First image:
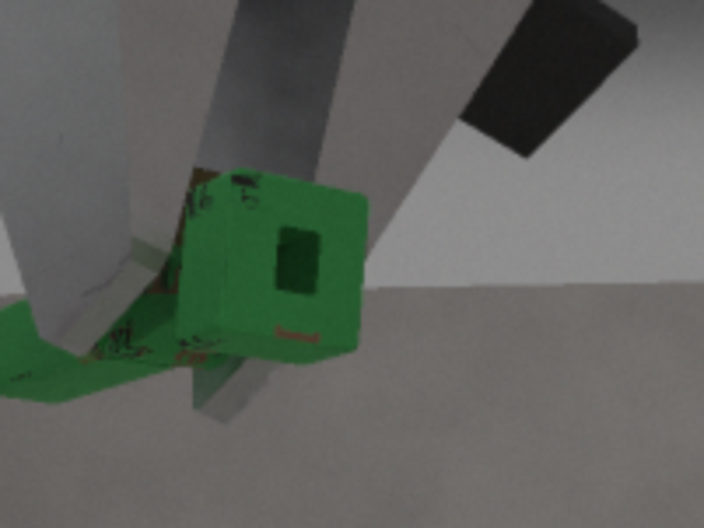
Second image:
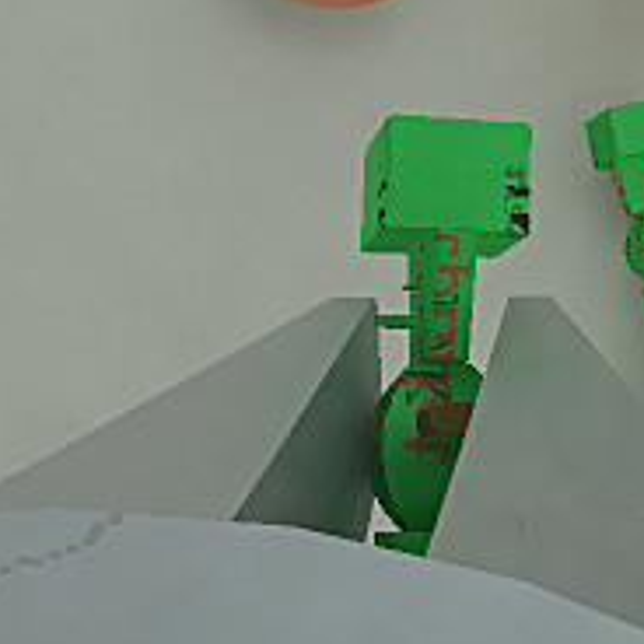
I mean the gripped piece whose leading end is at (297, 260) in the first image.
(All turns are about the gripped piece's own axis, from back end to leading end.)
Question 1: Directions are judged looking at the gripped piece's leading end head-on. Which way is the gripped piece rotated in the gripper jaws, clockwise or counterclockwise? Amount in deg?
counterclockwise, 18°
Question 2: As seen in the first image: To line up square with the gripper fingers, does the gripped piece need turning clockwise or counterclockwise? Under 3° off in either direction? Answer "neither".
clockwise
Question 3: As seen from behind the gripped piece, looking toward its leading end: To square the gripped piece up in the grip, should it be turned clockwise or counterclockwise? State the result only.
counterclockwise
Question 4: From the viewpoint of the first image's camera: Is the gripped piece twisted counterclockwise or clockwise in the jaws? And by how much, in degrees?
counterclockwise, 18°
